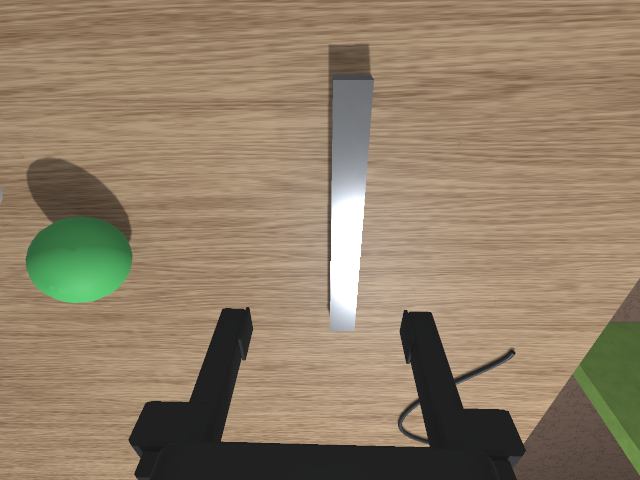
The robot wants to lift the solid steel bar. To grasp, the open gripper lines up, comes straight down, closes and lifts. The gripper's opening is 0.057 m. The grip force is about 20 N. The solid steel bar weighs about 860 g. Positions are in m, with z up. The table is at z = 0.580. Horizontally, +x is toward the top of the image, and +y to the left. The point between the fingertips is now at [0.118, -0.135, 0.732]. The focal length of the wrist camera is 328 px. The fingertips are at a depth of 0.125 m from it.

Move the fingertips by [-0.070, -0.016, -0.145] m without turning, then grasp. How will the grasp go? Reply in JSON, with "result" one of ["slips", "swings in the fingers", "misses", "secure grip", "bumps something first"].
{"result": "secure grip"}

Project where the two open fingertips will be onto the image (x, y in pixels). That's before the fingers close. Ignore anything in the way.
[312, 243] and [378, 244]

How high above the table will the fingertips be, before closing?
0.007 m
